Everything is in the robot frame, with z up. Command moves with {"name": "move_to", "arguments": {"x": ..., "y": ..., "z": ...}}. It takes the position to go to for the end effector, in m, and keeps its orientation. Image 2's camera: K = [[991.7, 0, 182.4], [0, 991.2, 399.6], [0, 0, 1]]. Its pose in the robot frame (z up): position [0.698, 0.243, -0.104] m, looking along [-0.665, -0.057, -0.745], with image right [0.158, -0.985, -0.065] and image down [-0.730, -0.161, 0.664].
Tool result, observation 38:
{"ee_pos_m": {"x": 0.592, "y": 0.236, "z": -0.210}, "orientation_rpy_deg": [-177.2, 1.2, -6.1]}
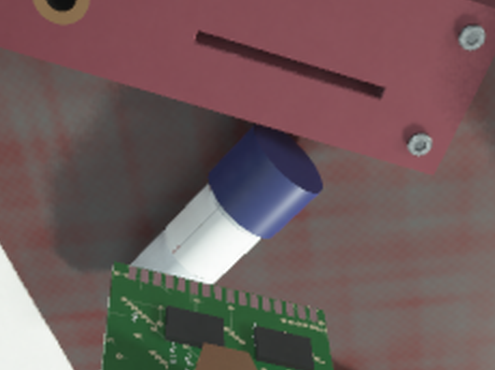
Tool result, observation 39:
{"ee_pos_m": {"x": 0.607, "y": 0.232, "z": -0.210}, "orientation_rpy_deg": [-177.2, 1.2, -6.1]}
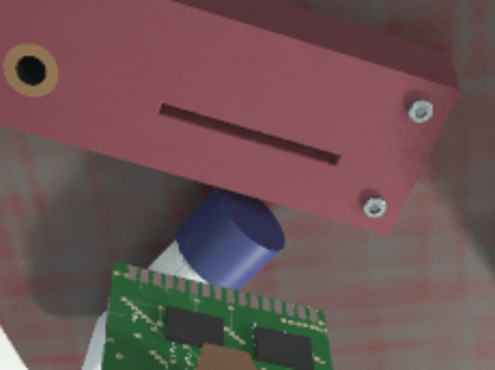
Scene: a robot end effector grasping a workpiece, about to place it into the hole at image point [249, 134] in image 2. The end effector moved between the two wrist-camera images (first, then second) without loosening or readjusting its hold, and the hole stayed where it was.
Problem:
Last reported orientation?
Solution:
[-177.2, 1.2, -6.1]
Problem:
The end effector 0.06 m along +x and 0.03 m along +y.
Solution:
{"name": "move_to", "arguments": {"x": 0.667, "y": 0.262, "z": -0.210}}
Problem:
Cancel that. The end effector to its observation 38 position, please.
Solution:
{"name": "move_to", "arguments": {"x": 0.592, "y": 0.236, "z": -0.210}}
